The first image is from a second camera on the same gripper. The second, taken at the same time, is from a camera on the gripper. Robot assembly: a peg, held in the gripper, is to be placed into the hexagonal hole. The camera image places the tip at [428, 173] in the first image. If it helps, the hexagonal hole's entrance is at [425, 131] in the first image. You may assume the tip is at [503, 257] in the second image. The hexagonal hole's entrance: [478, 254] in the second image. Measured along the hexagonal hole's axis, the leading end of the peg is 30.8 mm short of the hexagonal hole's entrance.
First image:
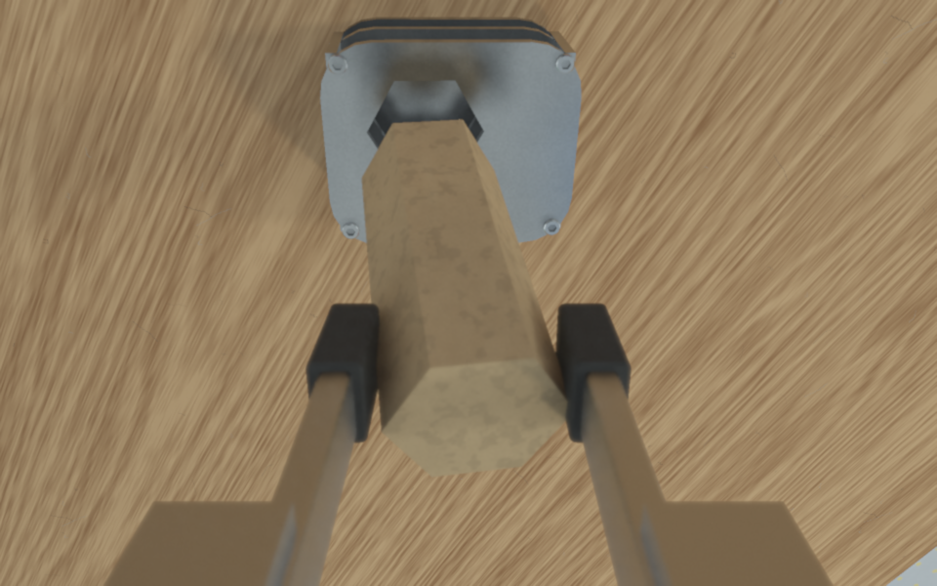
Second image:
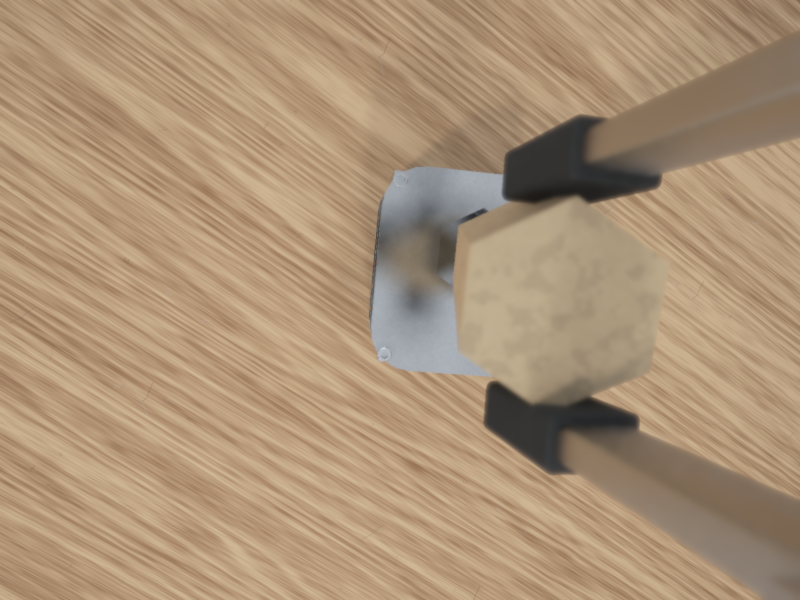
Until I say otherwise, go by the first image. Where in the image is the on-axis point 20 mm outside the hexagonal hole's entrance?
[427, 157]
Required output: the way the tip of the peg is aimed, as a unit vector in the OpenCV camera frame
[-0.15, -0.65, 0.74]
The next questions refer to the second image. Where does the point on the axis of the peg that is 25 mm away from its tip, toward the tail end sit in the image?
[514, 267]
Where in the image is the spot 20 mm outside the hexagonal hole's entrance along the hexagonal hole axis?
[494, 256]
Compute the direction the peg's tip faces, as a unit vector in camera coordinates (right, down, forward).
[0.09, -0.18, 0.98]
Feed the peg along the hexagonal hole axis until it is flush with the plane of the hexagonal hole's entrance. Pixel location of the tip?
[479, 255]
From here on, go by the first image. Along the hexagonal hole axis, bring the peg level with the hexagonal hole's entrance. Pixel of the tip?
[426, 131]
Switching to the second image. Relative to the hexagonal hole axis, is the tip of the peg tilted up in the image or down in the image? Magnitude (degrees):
3.9° up
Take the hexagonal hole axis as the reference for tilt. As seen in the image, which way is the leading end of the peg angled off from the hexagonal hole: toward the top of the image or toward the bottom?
top
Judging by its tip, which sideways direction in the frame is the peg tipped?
Right
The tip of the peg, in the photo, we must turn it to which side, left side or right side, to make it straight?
left
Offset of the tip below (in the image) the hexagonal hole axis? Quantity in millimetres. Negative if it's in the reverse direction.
0.1
